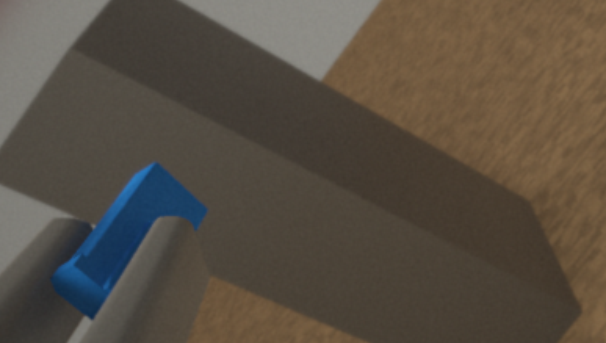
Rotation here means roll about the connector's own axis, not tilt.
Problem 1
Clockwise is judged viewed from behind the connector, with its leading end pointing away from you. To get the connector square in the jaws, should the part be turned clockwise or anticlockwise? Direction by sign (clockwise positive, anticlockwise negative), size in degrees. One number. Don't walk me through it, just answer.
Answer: 31.9

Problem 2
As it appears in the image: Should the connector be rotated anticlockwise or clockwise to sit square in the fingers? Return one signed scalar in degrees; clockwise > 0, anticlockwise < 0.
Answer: 31.9

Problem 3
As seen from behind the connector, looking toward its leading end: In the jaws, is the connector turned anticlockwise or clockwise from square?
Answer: Anticlockwise
